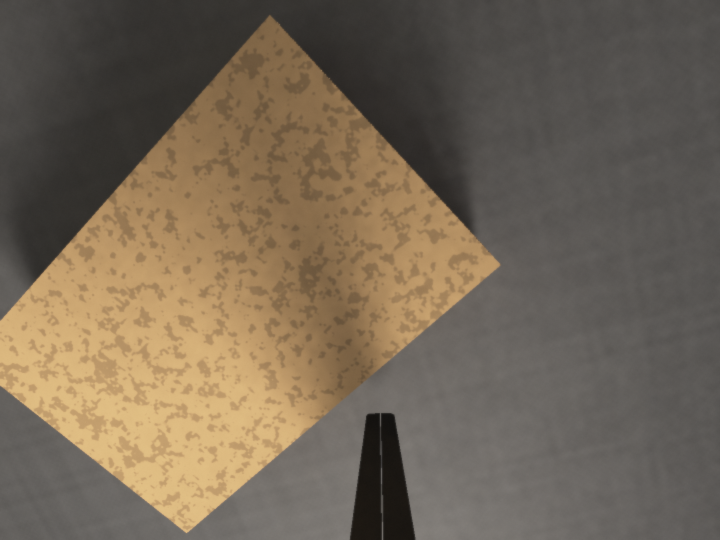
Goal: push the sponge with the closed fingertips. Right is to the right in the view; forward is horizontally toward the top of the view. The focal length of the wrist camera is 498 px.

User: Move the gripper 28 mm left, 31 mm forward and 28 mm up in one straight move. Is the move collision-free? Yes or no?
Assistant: No

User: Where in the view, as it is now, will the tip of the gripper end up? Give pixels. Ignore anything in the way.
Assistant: [242, 364]
